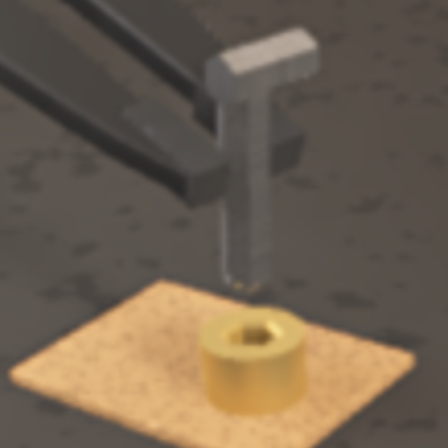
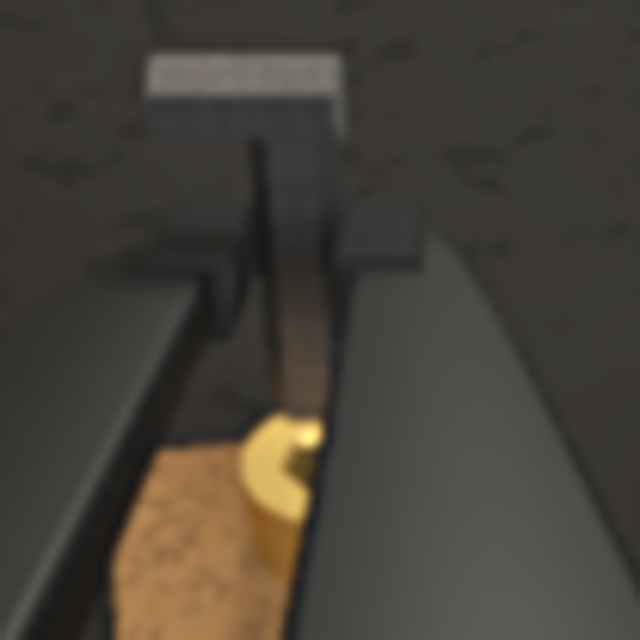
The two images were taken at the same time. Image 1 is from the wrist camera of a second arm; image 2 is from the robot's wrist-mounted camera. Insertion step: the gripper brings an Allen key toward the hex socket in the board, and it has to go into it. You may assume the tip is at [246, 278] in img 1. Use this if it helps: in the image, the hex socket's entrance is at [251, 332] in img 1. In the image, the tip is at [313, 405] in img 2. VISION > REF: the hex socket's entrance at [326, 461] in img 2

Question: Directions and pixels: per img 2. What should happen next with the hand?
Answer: Tilt the Allen key's upper end 3° nearer to the camera, pivoting on its tip. Twist it 11° anticlockwise, as seen from its upper end. Shift the Allen key 0.1 cm to the right and 0.1 cm further from the camera. Then push it straight in.
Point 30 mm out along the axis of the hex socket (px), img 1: [241, 193]
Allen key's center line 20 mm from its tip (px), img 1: [244, 185]
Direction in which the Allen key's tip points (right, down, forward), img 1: [0.05, 0.87, 0.49]
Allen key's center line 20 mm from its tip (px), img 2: [303, 269]
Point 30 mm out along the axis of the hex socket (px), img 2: [314, 275]
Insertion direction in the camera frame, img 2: [0.00, 0.89, 0.45]
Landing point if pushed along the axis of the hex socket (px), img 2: [317, 469]
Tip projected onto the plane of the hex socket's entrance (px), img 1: [250, 328]

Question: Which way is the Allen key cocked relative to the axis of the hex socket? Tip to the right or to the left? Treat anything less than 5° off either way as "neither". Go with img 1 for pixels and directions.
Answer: neither
